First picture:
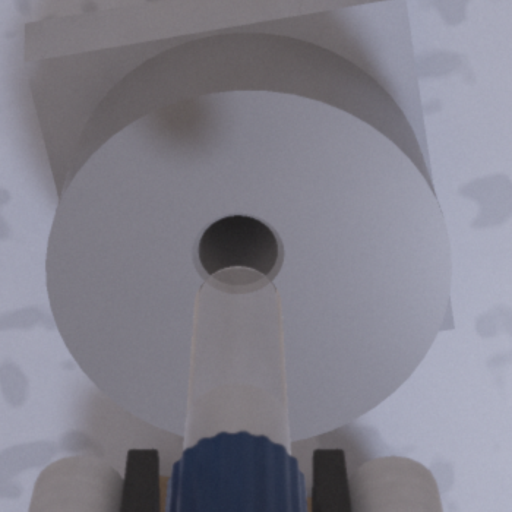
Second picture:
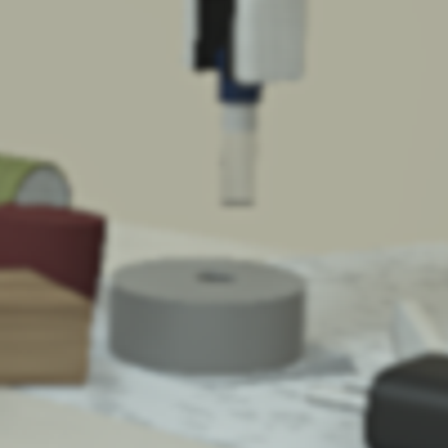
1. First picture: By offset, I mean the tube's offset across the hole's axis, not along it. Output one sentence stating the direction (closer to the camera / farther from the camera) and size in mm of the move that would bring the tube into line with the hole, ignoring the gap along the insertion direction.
Move it 6 mm farther from the camera.
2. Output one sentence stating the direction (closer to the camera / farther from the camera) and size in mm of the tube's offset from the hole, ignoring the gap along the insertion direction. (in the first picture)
The tube is 6 mm closer to the camera.
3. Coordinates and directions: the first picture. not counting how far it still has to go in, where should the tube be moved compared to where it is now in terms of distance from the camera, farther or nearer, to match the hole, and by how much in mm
farther, 6 mm
